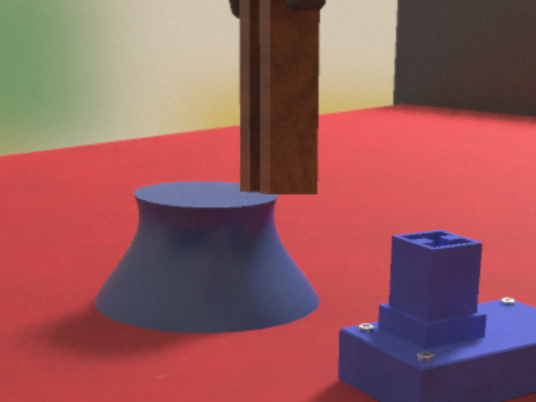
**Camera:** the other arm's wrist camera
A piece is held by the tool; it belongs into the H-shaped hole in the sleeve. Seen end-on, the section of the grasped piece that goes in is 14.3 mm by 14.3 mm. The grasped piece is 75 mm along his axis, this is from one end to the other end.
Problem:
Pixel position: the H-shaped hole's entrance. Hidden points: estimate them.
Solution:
[437, 239]
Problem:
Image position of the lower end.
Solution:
[278, 193]
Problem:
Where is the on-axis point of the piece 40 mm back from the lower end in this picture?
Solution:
[279, 27]
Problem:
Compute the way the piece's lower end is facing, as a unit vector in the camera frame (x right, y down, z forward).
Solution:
[-0.04, 0.97, 0.25]
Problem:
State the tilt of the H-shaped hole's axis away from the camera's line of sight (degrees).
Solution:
77 deg
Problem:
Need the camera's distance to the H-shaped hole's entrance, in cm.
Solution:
26.8 cm
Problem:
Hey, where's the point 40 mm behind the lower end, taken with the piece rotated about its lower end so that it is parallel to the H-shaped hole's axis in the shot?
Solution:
[278, 26]
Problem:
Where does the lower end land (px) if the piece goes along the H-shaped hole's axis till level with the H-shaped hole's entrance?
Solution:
[278, 241]
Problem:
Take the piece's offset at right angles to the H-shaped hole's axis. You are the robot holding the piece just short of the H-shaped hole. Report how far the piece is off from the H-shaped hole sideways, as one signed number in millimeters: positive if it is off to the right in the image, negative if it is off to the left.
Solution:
-43 mm
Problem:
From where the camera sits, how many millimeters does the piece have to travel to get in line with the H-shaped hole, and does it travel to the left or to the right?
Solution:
43 mm, to the right
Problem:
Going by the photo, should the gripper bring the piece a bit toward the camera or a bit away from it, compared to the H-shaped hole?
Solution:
A bit away from the camera, 11 mm.
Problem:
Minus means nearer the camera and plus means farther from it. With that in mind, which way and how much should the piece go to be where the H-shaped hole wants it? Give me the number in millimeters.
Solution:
+11 mm
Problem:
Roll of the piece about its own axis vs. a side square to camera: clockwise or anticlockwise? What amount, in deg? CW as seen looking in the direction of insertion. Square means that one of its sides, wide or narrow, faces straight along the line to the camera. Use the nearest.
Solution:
Anticlockwise, 33 deg
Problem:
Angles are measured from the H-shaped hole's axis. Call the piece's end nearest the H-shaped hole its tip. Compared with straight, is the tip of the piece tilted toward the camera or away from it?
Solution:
The tip is tilted 8° toward the camera.
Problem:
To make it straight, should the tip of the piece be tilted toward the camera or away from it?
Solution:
The tip should be tilted 8° away from the camera.
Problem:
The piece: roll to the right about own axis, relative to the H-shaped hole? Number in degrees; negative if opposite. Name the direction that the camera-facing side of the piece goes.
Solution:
2
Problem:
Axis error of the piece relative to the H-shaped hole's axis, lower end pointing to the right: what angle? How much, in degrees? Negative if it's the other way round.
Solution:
1
